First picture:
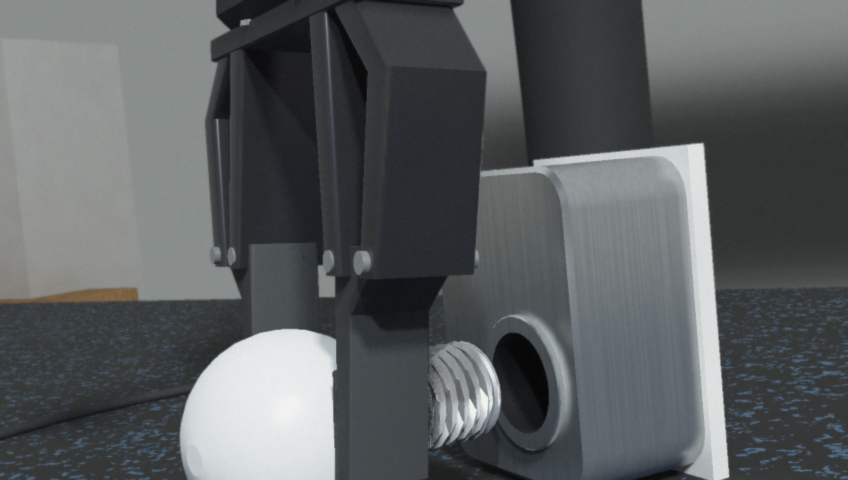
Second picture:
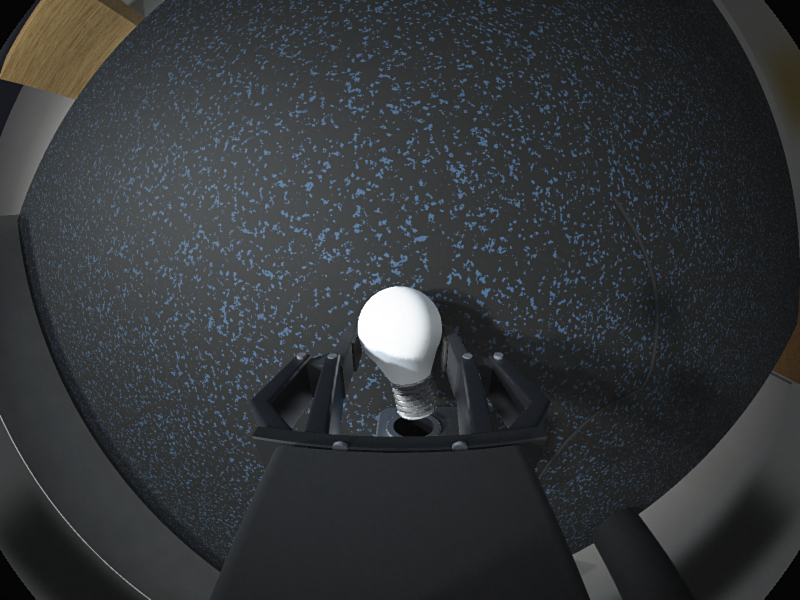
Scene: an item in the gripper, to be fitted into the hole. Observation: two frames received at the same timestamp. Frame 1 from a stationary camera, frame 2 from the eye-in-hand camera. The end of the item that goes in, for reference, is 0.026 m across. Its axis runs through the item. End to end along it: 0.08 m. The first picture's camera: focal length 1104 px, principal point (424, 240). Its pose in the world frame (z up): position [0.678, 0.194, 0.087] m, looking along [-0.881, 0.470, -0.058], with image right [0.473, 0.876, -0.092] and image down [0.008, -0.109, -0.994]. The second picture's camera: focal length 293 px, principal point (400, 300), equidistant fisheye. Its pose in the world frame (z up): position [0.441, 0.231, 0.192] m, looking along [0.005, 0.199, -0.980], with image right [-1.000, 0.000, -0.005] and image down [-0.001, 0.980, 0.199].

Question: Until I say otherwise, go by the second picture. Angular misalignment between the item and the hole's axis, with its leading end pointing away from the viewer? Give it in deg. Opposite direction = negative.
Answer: 1

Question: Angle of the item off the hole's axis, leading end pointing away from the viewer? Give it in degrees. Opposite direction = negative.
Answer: 1

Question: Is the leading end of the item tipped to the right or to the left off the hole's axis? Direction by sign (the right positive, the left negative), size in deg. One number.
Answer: 12

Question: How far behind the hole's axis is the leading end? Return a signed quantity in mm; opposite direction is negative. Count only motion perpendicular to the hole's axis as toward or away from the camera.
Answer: -0.5
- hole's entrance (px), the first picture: (519, 382)
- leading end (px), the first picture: (469, 388)
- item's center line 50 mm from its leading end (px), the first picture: (310, 430)
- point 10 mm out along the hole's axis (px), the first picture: (487, 389)
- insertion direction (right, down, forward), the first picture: [0.88, -0.11, 0.47]
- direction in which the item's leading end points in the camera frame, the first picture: [0.76, -0.11, 0.64]
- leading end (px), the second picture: (417, 409)
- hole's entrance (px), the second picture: (413, 425)
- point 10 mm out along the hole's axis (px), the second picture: (413, 413)
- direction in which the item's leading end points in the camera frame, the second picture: [0.20, 0.96, 0.19]
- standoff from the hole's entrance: 14.1 mm
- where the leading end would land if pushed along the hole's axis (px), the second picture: (416, 426)
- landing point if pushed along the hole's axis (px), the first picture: (514, 379)

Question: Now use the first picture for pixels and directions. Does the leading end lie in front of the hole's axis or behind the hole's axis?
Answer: behind

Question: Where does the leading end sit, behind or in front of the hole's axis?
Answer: behind
